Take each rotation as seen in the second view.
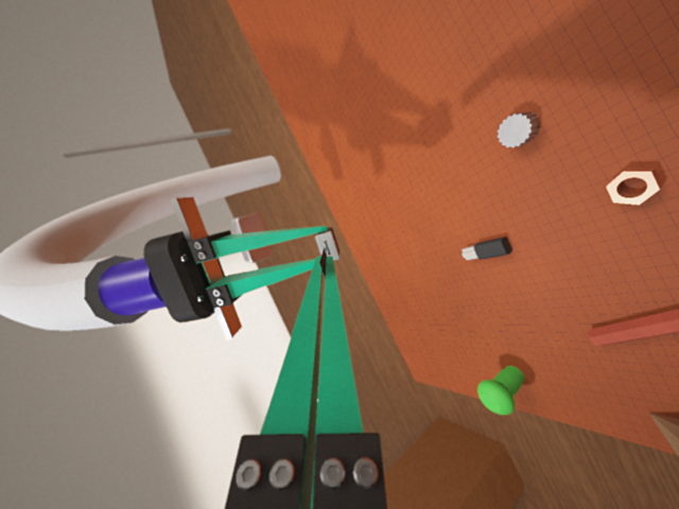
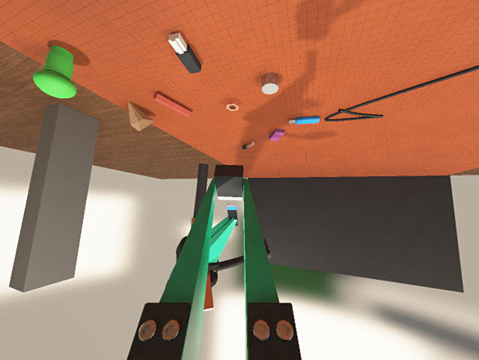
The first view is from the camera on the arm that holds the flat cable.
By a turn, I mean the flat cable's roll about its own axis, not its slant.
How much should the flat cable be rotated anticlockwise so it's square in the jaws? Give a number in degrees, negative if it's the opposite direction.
16
